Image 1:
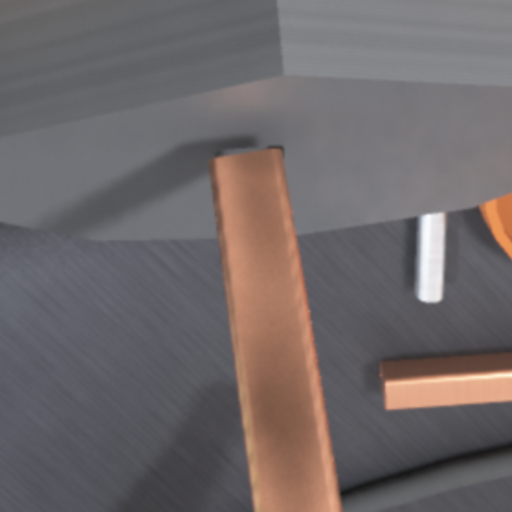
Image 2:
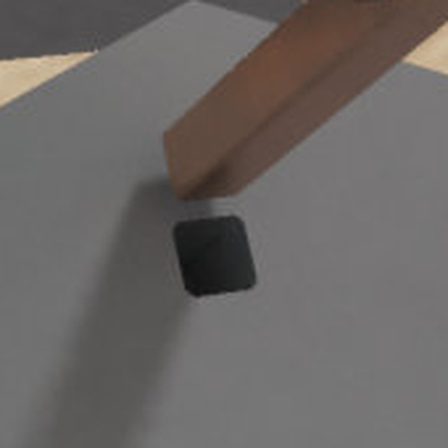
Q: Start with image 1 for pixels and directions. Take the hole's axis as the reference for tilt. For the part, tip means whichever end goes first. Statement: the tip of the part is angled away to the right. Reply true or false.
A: false
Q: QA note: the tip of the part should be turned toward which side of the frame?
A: Right
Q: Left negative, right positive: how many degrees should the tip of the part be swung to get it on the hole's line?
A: 4°
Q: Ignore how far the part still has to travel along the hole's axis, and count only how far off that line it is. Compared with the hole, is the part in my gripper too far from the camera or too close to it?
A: It's too close to the camera.
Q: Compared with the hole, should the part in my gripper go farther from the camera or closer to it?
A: It should go farther from the camera.
